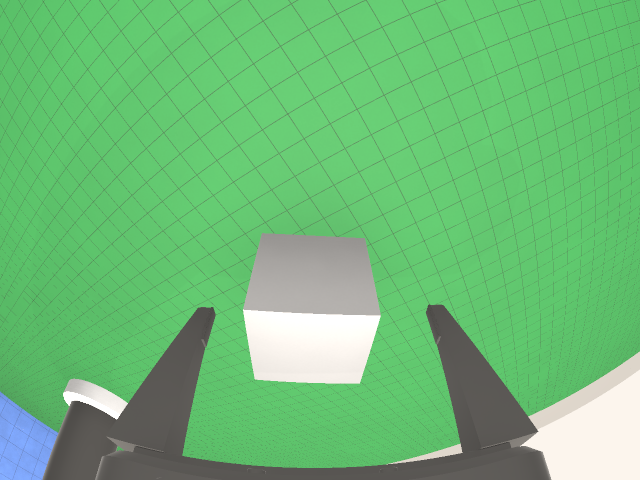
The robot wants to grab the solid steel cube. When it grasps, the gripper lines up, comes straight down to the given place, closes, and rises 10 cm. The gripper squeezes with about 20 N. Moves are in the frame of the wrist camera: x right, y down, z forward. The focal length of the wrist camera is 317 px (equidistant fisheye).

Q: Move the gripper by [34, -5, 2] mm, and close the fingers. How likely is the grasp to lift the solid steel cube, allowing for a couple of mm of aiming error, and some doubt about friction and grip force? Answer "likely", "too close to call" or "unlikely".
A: unlikely

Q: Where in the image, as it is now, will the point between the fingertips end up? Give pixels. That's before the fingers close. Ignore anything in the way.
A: [395, 299]

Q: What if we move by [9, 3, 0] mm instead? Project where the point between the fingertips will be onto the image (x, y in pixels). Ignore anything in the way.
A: [340, 319]
